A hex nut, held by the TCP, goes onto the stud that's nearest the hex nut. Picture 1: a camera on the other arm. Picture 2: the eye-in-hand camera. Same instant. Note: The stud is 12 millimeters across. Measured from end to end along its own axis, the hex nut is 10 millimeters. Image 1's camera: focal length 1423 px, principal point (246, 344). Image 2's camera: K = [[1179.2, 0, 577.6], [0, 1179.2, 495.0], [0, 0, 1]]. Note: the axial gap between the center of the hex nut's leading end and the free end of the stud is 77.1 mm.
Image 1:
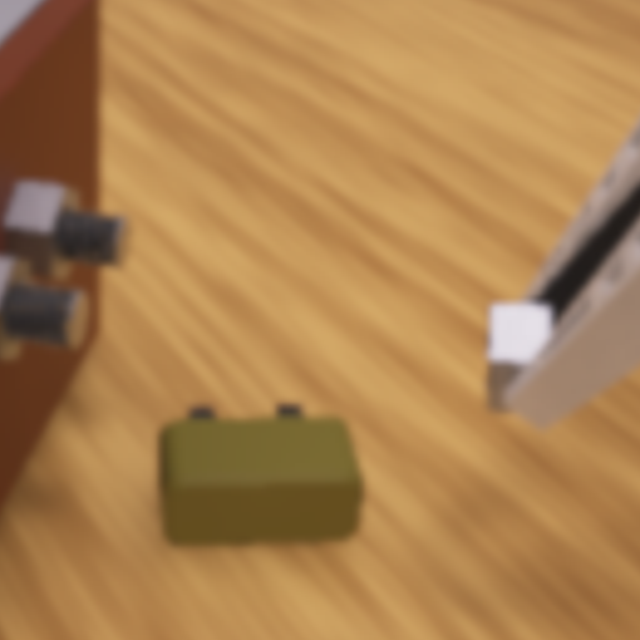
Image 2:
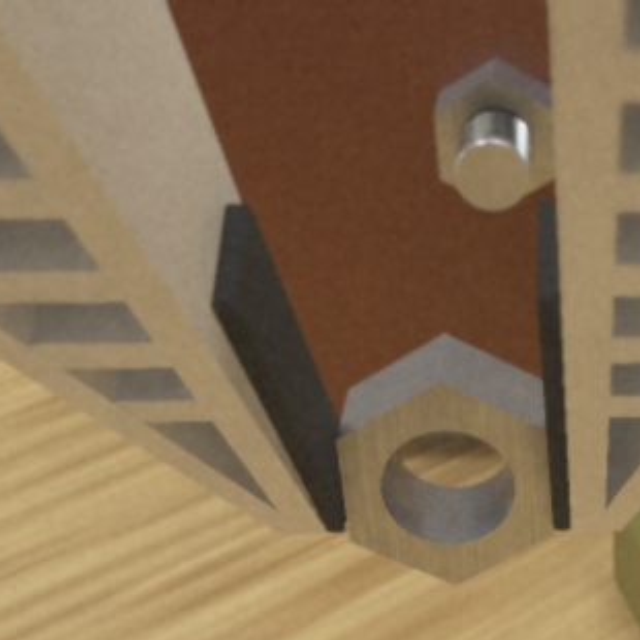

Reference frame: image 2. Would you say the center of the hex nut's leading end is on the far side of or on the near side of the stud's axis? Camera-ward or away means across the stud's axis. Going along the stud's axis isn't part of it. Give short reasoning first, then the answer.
Image 2: leading end at (453, 434), stud at (491, 176)
Image 1: leading end at (487, 356), stud at (79, 320)
Let g be the gap along the axis, d the offset away from image 2's camera, and s the offset to the right in image 2
s ≈ -0.1 mm
In image 2 it looks 25.1 mm out along the axis: 0.38 g + 0.92 d = 25.1
In image 1 it looks 74.1 mm out along the axis: 0.97 g + 0.1 d + 0.24 s = 74.1
Solving: g = 76.9 mm, d = -4.5 mm
Answer: Near side

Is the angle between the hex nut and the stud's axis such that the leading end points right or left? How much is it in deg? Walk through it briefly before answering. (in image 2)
Leading end at (453, 434)
10 mm back along its center line: (448, 488)
If it were straight, that would be at (444, 495)
The difference has a component of 2.8 px right
At about 10.89 px/mm, that's 2.8 / 10.89 = 0.3 mm
Its rear end leans asin(0.3 / 10) = 2° that way, so its leading end points left
Answer: Left, 2°

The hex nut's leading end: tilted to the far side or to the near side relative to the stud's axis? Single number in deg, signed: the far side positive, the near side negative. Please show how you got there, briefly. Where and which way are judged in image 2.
Leading end at (453, 434)
10 mm back along its center line: (448, 488)
If it were straight, that would be at (444, 495)
The difference has a component of 7.8 px to the near side
At about 8.57 px/mm, that's 7.8 / 8.57 = 0.9 mm
Its rear end leans asin(0.9 / 10) = 5° that way, so its leading end points to the far side
Answer: 5
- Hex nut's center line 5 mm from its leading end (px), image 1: (515, 358)
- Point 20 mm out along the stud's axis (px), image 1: (181, 335)
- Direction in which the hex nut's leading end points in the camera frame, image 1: [-0.99, -0.05, 0.15]
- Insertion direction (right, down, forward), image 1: [-0.98, -0.15, 0.14]
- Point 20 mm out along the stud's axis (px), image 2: (483, 232)
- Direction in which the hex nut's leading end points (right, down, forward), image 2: [-0.04, -0.54, 0.84]
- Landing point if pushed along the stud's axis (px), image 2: (495, 146)
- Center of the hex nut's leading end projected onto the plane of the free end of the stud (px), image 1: (80, 296)
